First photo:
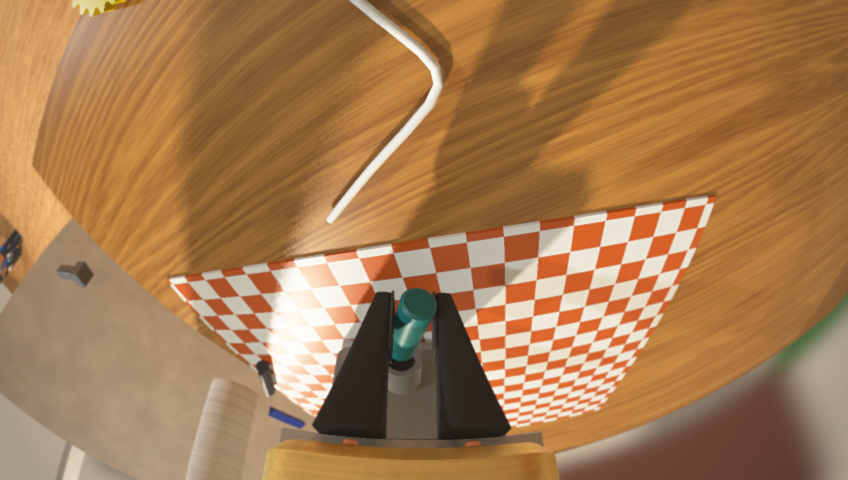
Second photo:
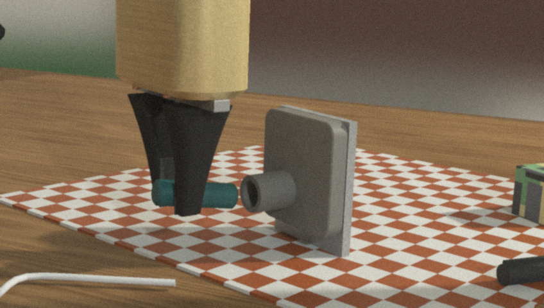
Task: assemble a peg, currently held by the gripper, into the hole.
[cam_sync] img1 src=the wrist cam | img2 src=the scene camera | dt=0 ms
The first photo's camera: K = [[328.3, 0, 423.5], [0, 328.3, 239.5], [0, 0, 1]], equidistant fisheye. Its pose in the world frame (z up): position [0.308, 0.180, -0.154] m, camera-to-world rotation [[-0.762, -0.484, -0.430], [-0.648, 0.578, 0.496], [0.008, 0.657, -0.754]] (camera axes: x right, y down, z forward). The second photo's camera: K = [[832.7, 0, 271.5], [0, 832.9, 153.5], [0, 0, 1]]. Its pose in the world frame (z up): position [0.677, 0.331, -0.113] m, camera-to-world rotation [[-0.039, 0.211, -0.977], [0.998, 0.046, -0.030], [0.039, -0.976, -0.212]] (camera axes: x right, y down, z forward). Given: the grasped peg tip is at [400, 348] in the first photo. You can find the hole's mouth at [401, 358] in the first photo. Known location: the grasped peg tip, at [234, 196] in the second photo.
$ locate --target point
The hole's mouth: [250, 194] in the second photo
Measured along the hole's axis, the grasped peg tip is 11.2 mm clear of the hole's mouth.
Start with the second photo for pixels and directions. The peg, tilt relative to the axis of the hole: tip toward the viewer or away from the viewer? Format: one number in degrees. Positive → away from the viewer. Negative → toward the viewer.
-7

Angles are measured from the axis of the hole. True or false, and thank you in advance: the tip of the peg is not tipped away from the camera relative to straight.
True

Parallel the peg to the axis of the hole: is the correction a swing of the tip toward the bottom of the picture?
No

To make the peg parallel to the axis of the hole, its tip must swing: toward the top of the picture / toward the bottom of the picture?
Up

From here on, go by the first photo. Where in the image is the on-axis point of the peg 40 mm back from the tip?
[415, 310]

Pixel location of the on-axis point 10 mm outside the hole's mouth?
[400, 349]

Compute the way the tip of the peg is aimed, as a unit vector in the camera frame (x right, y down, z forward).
[-0.21, 0.65, 0.73]

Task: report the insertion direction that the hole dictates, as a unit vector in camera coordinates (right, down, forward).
[-0.03, 0.75, 0.66]

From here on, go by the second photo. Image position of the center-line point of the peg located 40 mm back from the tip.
[167, 193]

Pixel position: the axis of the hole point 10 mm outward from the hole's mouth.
[235, 196]

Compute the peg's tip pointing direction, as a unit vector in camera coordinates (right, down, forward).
[0.89, 0.07, 0.46]

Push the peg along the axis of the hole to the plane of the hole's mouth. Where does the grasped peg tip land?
[250, 193]

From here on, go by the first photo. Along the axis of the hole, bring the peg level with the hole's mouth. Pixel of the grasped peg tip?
[401, 358]
